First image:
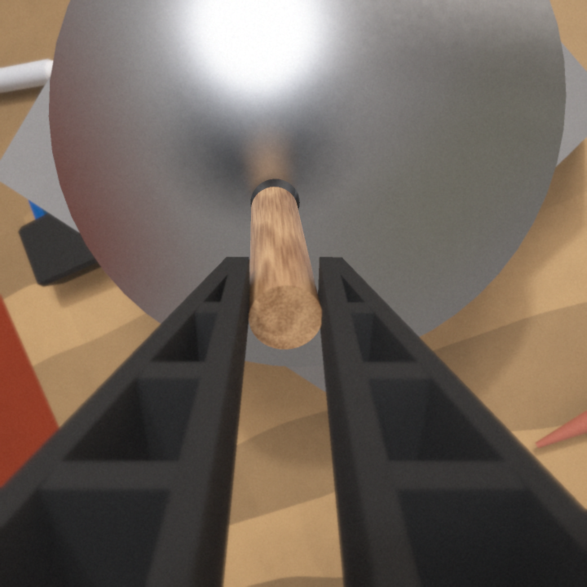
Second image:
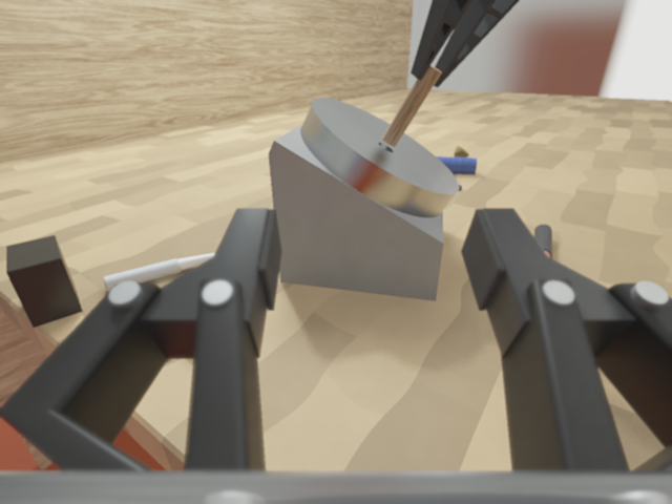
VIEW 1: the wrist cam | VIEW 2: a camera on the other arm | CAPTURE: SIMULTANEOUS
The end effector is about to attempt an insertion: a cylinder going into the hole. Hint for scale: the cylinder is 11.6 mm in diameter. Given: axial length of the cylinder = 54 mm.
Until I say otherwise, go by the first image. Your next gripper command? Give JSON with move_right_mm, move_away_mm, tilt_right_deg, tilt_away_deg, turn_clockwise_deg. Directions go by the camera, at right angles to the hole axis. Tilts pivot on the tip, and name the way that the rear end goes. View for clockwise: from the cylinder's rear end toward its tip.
{"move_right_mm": 0.4, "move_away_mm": -0.3, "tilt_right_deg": 0, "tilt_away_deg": 0, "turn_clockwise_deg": 0}
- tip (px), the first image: (274, 209)
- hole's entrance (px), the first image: (275, 203)
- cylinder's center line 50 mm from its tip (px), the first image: (284, 304)
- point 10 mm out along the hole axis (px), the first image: (276, 215)
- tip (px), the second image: (389, 142)
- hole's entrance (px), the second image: (386, 147)
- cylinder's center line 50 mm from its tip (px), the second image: (430, 74)
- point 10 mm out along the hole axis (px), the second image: (393, 135)
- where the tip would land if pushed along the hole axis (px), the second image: (385, 147)
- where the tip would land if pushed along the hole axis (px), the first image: (273, 204)
